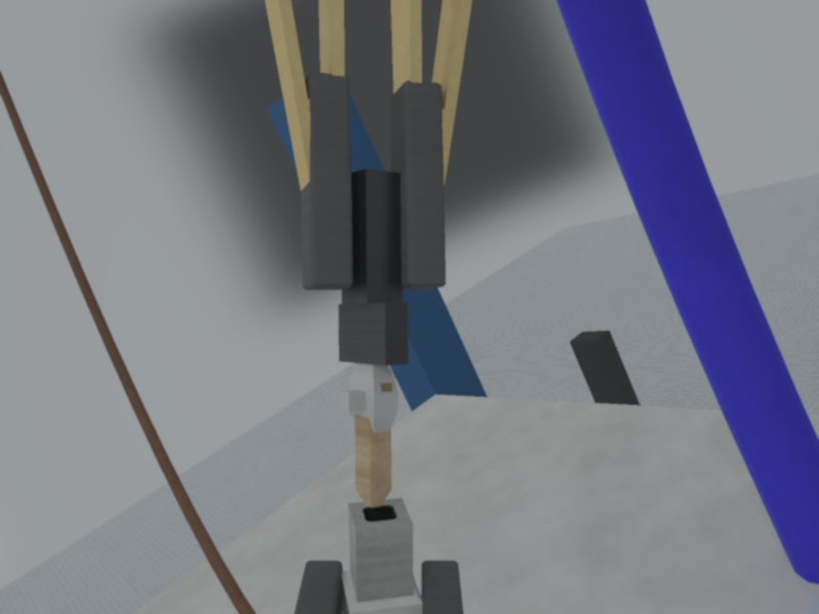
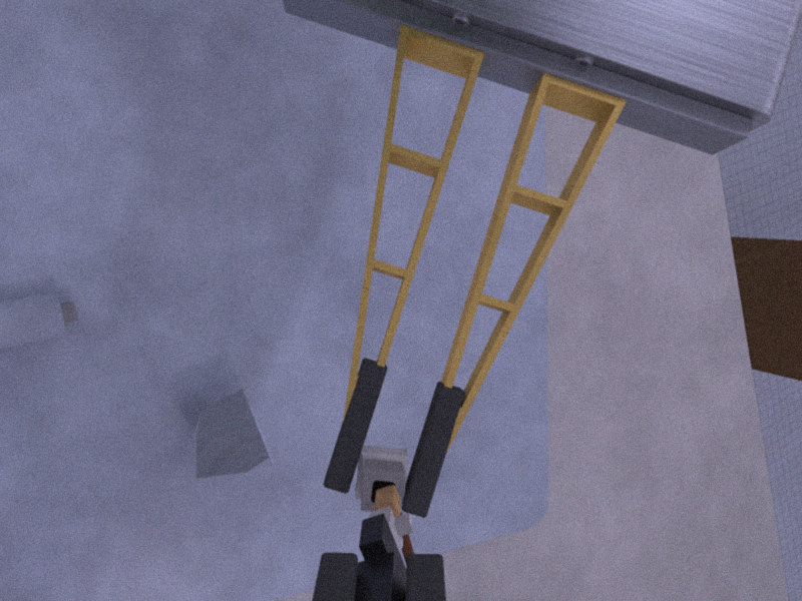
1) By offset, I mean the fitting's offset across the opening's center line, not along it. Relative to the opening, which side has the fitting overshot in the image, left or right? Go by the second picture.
Right
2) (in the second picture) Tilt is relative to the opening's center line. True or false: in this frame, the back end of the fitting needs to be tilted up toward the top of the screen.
True
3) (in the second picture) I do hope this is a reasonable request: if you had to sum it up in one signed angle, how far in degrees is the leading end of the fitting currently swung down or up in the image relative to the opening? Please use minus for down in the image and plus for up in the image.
+12.0°
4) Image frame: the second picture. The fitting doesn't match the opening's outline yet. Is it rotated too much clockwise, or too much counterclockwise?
It's rotated too much counterclockwise.
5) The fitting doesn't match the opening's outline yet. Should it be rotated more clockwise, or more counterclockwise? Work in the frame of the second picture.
It should be rotated more clockwise.
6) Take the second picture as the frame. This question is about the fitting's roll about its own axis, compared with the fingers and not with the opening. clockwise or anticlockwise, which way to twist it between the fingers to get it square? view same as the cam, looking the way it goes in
clockwise
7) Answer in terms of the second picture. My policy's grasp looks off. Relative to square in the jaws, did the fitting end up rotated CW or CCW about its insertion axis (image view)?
CCW
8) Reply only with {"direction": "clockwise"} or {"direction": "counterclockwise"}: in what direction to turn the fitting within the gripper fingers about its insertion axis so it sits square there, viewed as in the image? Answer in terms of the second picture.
{"direction": "clockwise"}
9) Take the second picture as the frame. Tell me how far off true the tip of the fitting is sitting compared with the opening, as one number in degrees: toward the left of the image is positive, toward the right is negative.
-3.8°
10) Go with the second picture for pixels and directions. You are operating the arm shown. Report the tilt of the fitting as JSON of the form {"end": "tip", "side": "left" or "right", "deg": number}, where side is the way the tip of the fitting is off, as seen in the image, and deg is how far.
{"end": "tip", "side": "right", "deg": 3.8}
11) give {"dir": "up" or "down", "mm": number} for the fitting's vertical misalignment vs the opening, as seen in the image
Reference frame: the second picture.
{"dir": "up", "mm": 0.9}
